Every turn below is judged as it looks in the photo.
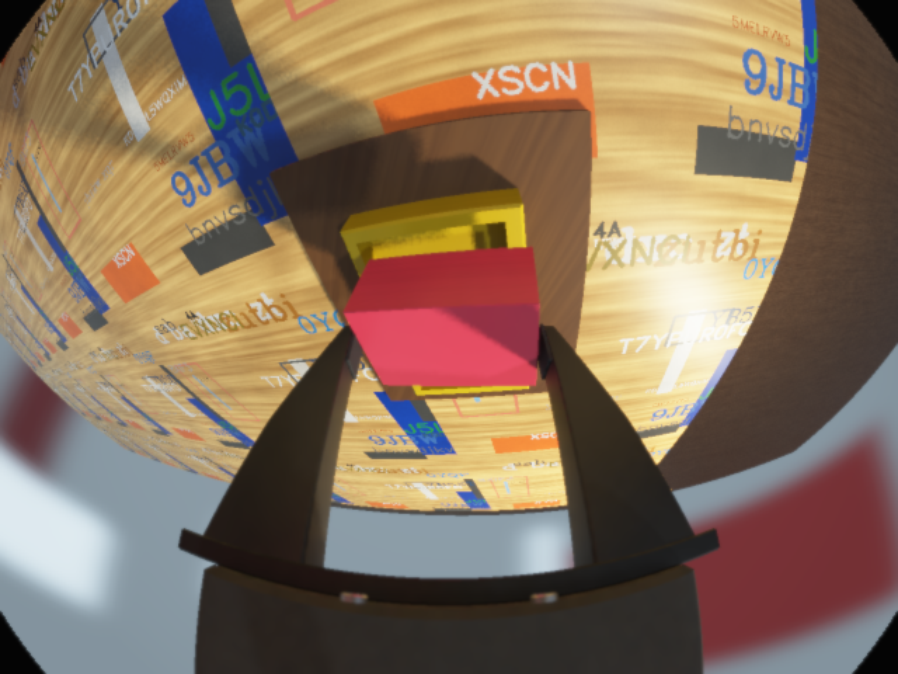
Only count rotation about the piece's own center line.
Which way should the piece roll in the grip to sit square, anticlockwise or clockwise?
clockwise
